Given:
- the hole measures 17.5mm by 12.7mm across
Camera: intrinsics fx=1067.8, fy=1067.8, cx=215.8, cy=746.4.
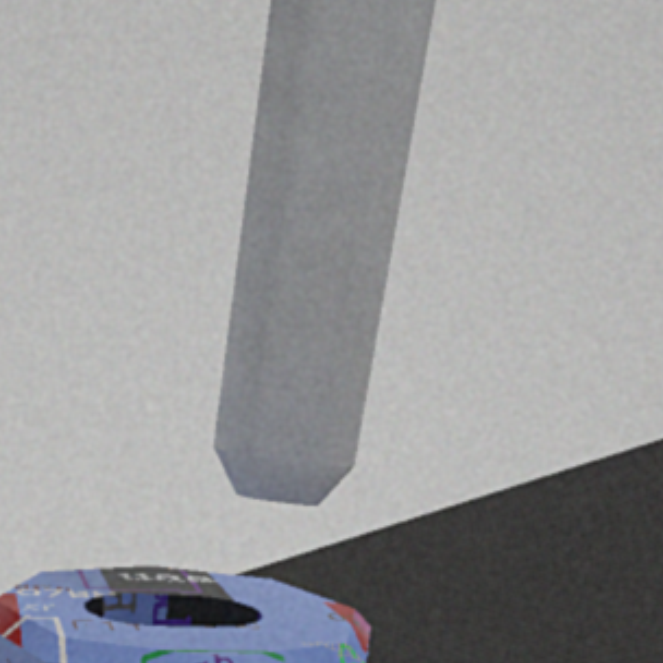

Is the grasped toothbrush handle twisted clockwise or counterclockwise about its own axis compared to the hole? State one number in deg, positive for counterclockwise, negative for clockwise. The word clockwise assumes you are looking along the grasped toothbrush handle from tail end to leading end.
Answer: -6
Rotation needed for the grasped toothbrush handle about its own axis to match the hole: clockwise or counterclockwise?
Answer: Counterclockwise
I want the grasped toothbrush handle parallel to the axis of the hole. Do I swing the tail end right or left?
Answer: Left
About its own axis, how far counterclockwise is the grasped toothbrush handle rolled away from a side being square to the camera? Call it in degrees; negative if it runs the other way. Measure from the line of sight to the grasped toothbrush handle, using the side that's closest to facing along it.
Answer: 11
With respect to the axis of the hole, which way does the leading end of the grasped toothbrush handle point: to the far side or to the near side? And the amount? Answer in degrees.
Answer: 1° to the near side
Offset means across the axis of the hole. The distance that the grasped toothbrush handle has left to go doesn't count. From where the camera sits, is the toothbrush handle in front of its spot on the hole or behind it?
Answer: behind
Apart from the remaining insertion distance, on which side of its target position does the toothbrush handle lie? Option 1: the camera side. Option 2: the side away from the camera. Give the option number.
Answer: 2
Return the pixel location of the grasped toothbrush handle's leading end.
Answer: [277, 498]
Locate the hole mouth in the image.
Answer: [174, 609]
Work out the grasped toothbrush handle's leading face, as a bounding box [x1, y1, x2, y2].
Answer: [235, 492, 318, 505]
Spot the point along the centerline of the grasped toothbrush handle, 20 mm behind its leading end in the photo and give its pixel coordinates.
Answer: [311, 271]
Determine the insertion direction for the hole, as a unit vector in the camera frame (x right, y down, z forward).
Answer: [-0.08, 0.93, 0.36]
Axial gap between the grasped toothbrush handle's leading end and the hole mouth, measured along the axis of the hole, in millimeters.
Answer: 11.1 mm
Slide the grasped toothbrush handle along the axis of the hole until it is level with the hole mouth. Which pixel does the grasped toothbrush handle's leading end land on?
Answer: [265, 613]
